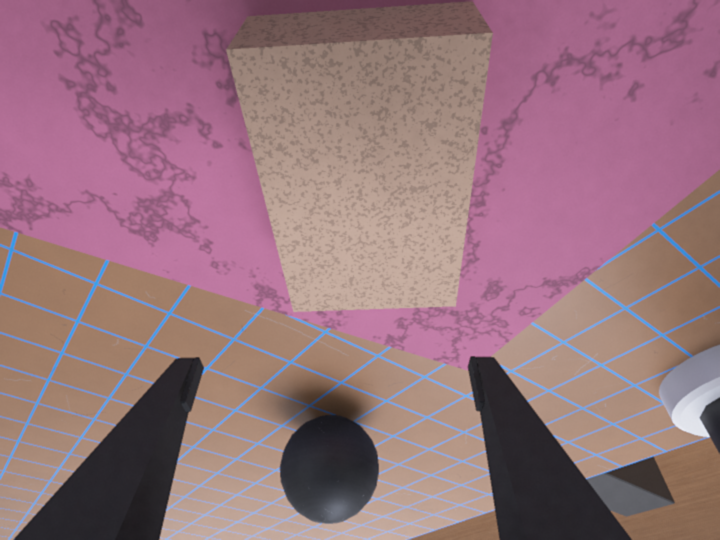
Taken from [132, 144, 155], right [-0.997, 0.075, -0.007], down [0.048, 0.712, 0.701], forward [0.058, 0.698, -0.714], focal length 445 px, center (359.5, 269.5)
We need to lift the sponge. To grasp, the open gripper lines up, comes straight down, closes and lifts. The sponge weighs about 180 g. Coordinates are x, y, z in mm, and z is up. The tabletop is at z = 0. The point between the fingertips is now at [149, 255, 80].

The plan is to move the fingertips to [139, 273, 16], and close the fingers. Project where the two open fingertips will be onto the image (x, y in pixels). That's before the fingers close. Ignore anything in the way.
[277, 258] and [462, 257]

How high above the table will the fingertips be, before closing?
16 mm

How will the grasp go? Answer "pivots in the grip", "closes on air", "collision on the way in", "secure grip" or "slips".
secure grip

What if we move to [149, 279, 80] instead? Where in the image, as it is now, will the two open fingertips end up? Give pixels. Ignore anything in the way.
[225, 402] and [461, 401]

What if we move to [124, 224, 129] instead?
[209, 500] and [686, 501]

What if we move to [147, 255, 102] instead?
[185, 433] and [488, 433]

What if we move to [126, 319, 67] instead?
[313, 419] and [504, 419]
